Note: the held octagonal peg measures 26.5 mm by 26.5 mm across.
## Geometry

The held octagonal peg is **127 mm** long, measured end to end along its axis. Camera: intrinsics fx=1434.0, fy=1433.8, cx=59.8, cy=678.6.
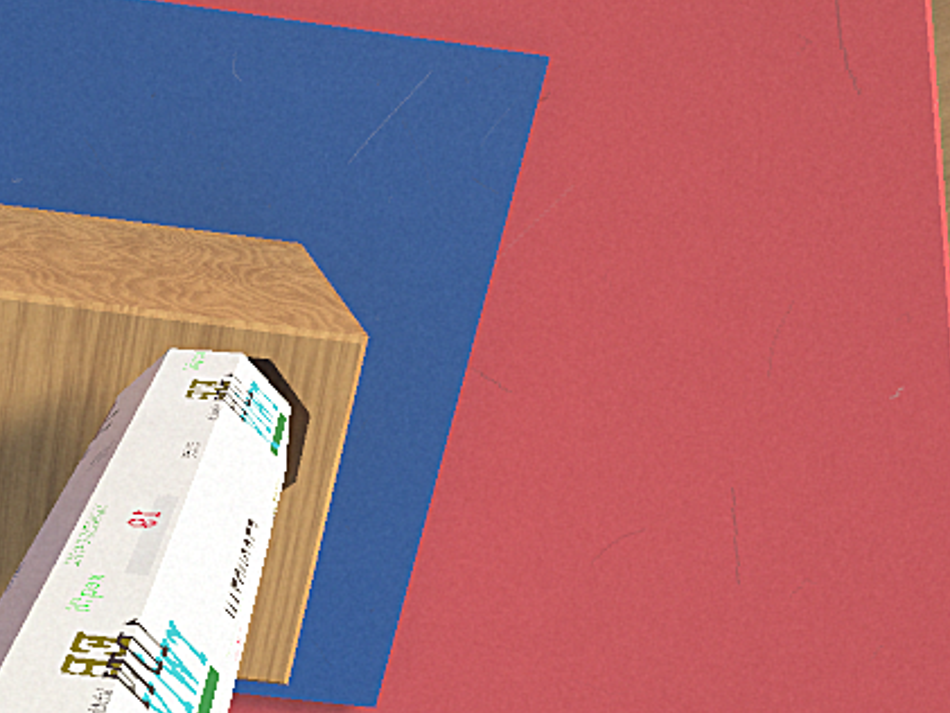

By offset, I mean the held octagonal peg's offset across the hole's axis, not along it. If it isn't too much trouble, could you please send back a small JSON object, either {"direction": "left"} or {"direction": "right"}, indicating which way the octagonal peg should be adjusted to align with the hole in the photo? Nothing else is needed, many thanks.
{"direction": "right"}
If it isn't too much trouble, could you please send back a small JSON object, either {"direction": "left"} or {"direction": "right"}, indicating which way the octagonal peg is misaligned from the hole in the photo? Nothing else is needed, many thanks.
{"direction": "left"}
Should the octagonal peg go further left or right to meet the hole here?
right
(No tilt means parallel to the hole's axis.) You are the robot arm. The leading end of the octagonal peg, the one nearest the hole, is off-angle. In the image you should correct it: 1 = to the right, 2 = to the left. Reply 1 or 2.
2
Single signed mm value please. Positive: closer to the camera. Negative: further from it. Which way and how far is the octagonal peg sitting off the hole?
5.0
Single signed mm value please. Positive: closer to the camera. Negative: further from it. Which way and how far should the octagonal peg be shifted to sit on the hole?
-5.0
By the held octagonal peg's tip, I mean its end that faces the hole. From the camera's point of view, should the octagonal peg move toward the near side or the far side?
Toward the far side.
